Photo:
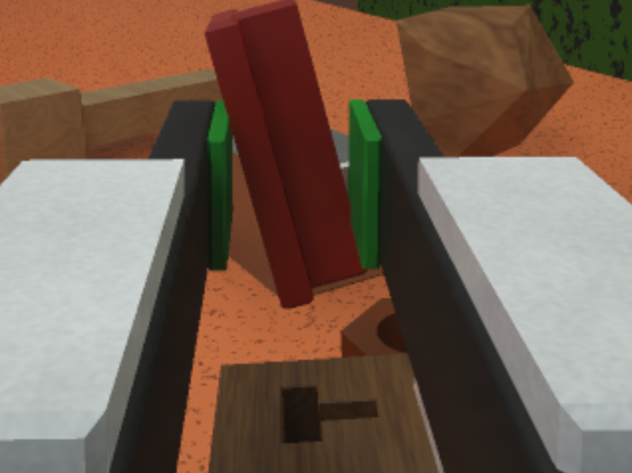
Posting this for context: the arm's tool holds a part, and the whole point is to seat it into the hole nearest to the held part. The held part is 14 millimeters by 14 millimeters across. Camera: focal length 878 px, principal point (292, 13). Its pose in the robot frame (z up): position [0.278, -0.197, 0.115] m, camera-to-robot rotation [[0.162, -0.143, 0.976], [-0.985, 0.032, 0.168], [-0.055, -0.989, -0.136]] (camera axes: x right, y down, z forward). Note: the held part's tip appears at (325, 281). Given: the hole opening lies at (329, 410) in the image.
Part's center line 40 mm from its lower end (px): (259, 40)
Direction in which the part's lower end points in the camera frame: [0.26, 0.96, 0.13]
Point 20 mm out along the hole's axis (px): (323, 289)

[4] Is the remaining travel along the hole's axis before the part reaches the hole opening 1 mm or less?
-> No
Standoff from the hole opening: 19.1 mm
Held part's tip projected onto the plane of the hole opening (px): (331, 394)

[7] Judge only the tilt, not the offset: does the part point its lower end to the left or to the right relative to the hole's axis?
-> Right

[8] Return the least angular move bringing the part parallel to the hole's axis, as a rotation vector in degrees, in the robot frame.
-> [12, 2, 0]

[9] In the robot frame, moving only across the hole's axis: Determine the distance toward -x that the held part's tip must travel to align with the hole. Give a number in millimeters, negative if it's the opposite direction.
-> 4.4

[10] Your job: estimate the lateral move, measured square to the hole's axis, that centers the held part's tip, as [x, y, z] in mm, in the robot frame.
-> [-4.4, -0.3, 0.0]

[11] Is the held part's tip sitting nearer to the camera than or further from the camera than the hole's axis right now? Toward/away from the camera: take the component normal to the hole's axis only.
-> Further

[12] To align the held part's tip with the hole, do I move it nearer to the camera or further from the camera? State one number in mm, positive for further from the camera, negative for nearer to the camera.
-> -4.4

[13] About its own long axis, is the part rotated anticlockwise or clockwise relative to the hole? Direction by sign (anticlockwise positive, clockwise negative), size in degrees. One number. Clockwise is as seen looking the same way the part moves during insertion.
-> 1

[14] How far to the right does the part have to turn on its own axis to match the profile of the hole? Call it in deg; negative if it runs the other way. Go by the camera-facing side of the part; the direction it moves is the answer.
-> -1

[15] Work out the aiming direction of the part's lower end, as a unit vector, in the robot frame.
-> [0.03, -0.20, -0.98]
